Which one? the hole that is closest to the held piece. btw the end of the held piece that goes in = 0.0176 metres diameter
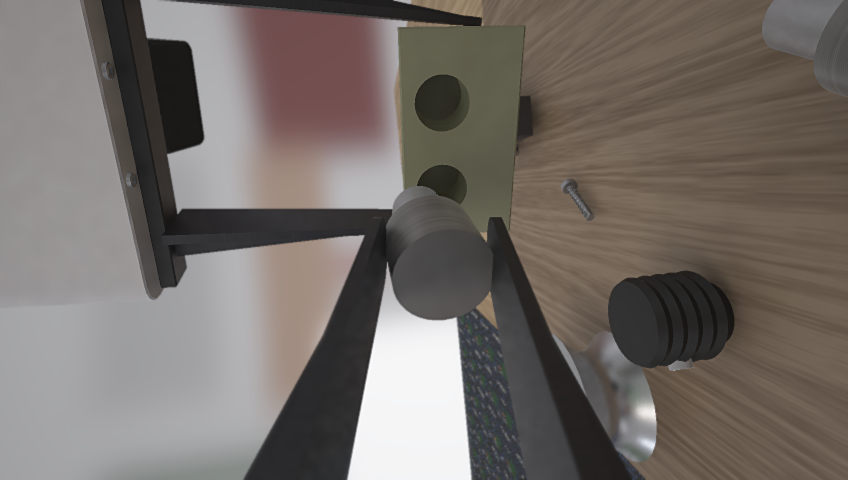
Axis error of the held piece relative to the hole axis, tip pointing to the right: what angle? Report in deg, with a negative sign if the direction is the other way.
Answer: -6
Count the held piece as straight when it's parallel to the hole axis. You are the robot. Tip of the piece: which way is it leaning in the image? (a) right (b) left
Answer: b
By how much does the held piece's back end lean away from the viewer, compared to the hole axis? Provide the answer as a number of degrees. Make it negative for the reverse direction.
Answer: 3
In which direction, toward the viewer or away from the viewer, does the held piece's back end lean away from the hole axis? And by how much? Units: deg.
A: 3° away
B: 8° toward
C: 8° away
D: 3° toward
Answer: A
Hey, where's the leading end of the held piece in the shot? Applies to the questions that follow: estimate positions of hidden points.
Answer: (417,208)
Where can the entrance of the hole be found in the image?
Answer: (441,189)
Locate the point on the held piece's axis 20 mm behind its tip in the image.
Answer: (427,234)
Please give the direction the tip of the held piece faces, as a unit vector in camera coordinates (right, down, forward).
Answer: [-0.17, -0.46, 0.87]
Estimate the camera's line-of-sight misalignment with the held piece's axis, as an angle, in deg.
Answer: 25°
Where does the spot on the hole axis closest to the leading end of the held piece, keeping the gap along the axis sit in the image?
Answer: (445,201)
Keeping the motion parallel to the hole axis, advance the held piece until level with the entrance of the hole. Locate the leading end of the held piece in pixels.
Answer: (415,196)
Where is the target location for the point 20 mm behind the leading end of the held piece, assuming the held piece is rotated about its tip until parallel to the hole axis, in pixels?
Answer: (419,232)
